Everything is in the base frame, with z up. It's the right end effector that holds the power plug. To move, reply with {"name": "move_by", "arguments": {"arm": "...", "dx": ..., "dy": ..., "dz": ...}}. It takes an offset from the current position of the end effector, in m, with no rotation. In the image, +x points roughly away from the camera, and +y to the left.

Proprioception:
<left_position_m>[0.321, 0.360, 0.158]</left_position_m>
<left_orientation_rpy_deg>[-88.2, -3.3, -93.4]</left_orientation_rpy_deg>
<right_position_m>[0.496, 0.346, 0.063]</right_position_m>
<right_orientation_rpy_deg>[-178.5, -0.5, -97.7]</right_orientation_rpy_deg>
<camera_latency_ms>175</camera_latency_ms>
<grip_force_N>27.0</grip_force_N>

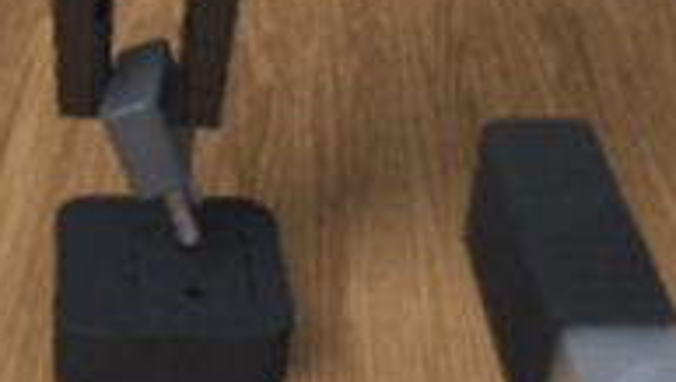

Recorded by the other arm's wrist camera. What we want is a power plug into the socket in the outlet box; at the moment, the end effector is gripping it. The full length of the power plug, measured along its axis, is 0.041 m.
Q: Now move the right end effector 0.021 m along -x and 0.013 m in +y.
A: {"name": "move_by", "arguments": {"arm": "right", "dx": -0.021, "dy": 0.013, "dz": 0.000}}
